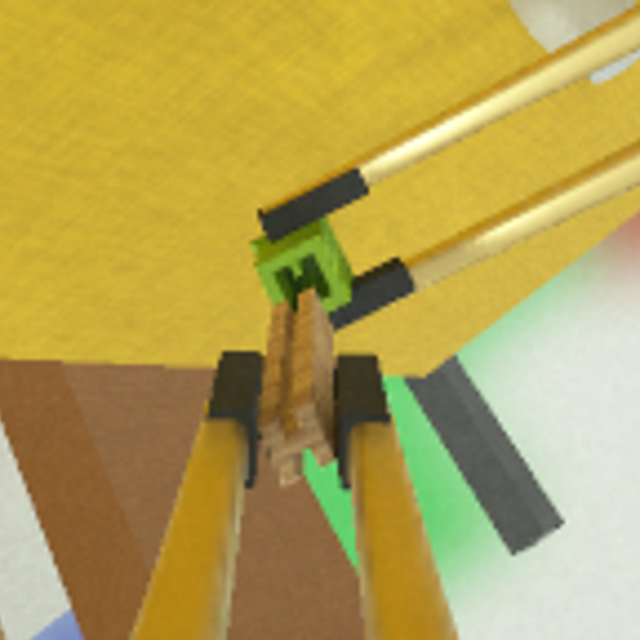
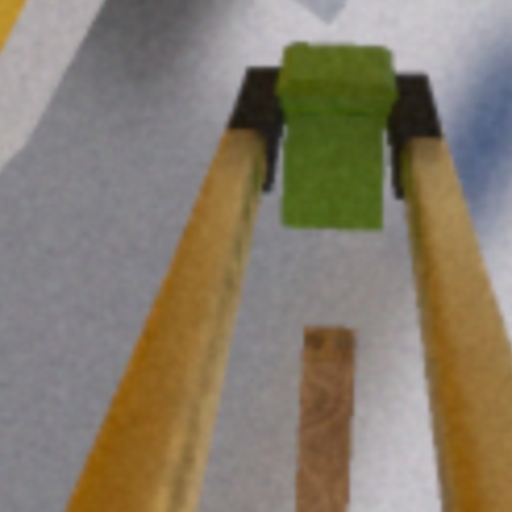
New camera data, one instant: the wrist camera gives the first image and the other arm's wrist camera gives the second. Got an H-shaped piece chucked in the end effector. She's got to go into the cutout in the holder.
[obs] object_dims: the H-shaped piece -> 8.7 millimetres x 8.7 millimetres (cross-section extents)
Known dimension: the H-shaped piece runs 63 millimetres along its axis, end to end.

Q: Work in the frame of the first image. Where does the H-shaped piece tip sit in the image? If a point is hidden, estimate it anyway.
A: (302, 316)
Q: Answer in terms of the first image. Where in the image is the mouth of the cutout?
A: (302, 283)
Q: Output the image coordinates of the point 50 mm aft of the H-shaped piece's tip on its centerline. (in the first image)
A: (298, 410)
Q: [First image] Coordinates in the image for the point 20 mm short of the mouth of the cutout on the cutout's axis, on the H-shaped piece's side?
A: (302, 309)
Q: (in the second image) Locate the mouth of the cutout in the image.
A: (332, 204)
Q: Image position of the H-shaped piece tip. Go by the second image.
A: (329, 341)
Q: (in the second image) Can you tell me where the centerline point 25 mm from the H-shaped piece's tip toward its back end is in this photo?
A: (322, 486)
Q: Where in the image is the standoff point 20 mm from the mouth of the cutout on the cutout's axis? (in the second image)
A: (327, 321)
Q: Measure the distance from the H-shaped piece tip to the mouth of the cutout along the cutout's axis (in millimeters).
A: 23.5 mm
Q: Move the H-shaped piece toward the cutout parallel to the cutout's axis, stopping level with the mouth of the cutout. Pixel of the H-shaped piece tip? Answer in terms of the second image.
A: (334, 204)
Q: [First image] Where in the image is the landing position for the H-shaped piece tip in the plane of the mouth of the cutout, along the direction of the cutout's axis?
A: (303, 285)
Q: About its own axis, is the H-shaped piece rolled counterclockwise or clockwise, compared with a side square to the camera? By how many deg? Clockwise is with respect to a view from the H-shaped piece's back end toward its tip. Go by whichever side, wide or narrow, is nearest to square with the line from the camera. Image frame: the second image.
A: Unclear from this view: somewhere between 10° clockwise and 25° counterclockwise. A closer look or another angle would help.
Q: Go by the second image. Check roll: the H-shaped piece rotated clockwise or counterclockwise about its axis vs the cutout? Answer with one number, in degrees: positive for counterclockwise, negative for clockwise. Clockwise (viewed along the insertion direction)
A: 0
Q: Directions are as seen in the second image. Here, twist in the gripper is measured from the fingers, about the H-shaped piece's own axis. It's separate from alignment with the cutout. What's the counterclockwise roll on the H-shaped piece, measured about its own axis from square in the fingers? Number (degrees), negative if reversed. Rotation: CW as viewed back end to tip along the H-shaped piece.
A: 27
